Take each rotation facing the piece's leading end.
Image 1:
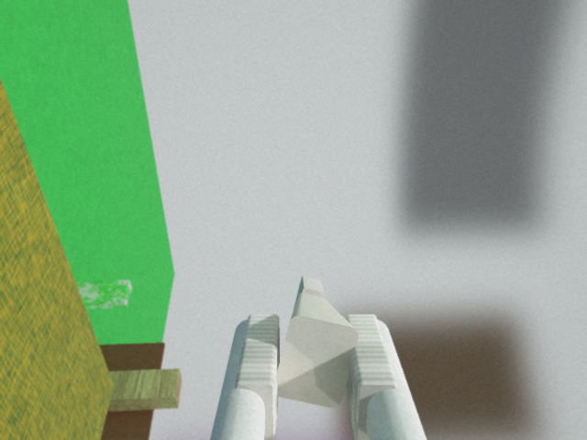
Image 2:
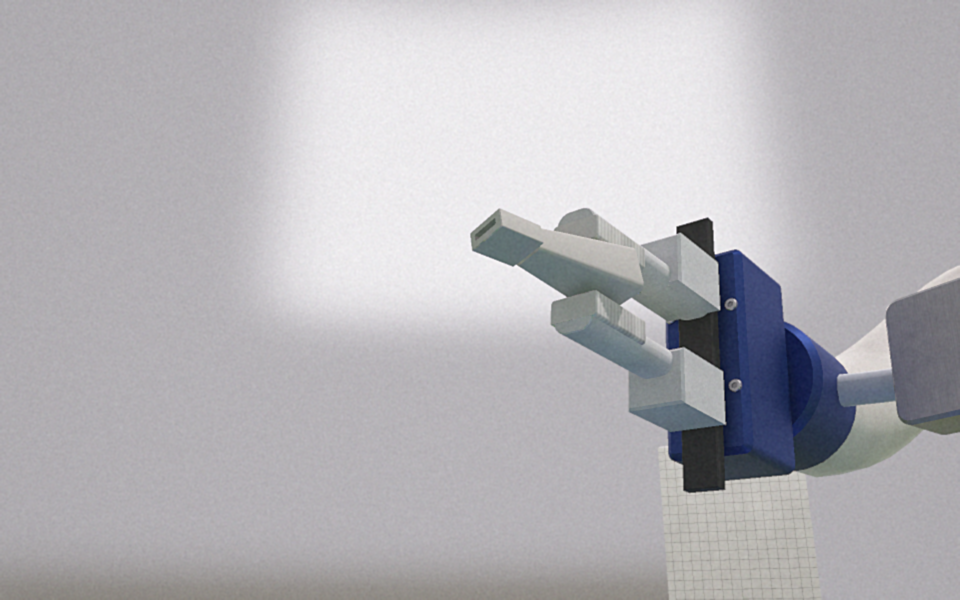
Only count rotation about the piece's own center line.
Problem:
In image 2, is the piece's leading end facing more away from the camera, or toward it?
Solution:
toward
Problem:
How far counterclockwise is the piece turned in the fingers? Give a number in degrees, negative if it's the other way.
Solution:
13
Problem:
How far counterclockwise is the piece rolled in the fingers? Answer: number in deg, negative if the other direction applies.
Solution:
13
